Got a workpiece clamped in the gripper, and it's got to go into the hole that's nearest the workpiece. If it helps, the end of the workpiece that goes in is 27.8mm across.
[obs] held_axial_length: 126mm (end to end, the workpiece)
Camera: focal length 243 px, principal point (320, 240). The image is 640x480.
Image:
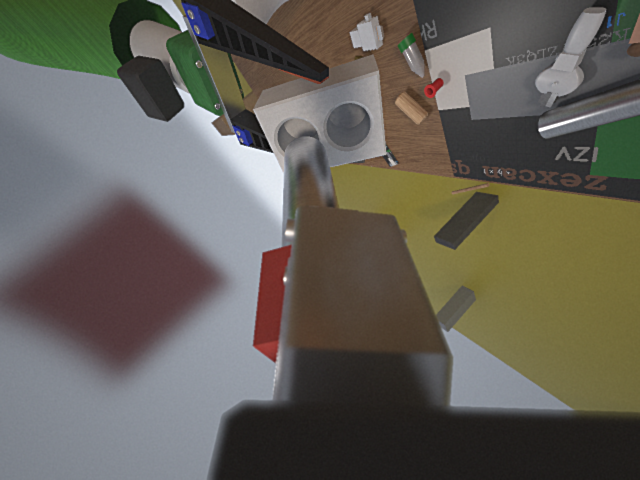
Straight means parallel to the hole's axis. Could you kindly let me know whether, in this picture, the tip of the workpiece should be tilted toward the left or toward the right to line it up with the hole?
The tip should be tilted toward the right.
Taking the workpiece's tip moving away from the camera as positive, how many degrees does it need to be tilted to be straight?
-6.6°
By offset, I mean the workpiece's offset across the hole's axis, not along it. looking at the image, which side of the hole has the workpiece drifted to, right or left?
right
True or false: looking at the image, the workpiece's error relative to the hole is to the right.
True
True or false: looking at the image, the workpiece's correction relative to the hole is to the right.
False
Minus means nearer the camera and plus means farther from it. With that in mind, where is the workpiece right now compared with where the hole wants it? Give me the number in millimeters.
+3.9 mm
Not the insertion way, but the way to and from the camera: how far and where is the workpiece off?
3.9 mm too far from the camera
